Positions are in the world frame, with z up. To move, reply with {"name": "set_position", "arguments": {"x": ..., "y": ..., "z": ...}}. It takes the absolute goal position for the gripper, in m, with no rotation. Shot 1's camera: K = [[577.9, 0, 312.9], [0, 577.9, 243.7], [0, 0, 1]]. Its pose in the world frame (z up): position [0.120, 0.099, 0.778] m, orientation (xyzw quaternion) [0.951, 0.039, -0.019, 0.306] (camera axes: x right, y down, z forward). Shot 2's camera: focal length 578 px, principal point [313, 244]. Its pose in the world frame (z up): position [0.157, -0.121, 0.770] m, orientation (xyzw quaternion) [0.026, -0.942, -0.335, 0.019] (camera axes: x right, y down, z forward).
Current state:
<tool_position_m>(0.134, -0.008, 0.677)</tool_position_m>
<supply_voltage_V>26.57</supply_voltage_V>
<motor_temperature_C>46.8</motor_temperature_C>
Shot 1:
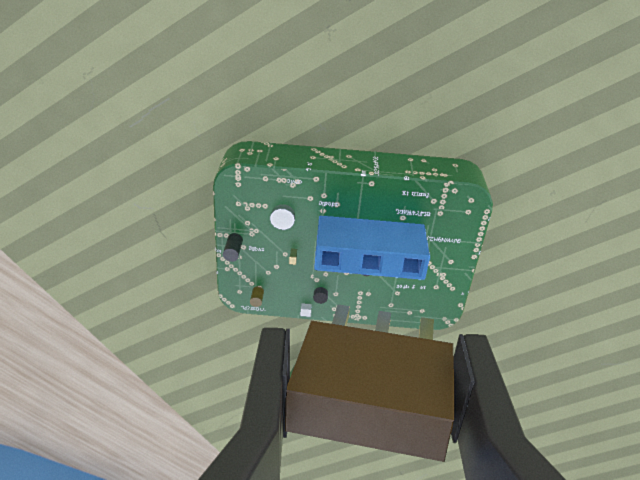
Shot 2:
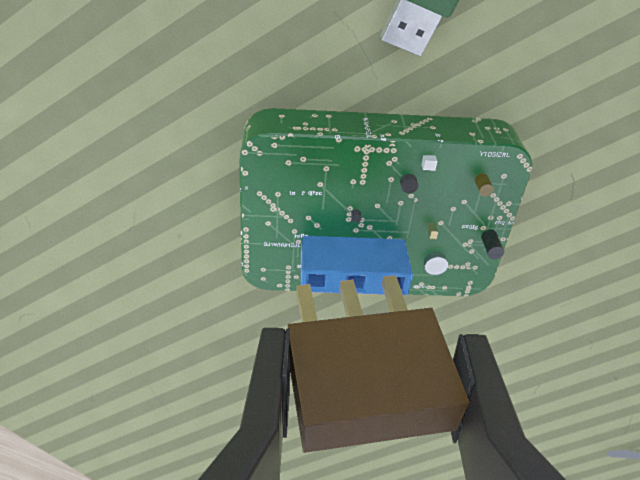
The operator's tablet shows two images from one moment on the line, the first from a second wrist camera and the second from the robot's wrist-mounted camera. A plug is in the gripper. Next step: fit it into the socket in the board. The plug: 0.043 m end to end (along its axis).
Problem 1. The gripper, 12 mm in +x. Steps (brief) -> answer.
Now at (0.134, -0.008, 0.677)
Move by (0.012, 0.000, 0.000)
x: 0.134 + 0.012 = 0.146
y: -0.008 + 0.000 = -0.008
z: 0.677 + 0.000 = 0.677
So: {"name": "set_position", "arguments": {"x": 0.146, "y": -0.008, "z": 0.677}}
